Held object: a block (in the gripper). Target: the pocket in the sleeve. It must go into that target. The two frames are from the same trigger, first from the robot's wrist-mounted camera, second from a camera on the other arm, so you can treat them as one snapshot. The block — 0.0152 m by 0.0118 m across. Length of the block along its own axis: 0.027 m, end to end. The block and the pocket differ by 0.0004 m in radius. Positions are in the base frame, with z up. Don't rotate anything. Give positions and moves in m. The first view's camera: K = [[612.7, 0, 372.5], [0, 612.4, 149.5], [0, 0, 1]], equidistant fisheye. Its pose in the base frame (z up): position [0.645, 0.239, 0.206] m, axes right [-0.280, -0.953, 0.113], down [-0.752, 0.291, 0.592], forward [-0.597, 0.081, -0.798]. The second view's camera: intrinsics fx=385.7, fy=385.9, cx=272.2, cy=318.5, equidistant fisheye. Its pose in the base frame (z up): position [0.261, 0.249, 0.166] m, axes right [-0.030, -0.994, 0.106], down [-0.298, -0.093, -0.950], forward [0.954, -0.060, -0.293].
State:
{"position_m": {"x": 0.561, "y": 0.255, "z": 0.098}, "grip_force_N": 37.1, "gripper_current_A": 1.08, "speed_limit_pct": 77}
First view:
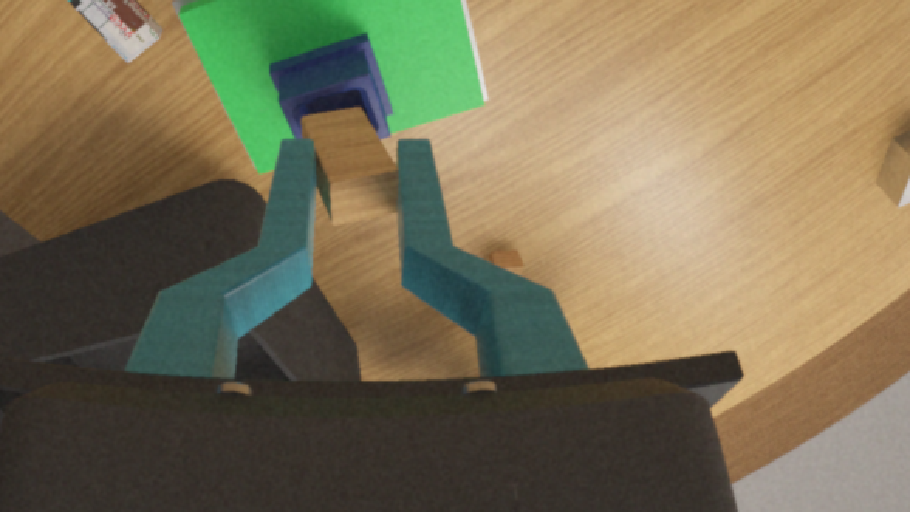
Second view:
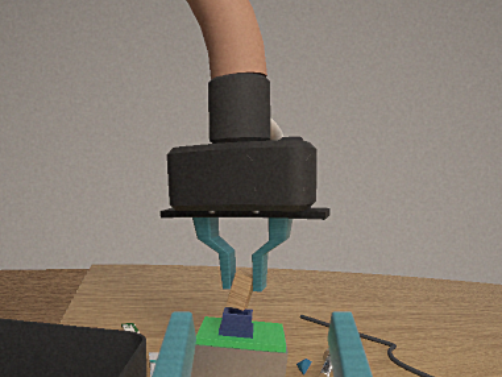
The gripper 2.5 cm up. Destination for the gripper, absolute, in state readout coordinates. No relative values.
{"x": 0.561, "y": 0.255, "z": 0.123}
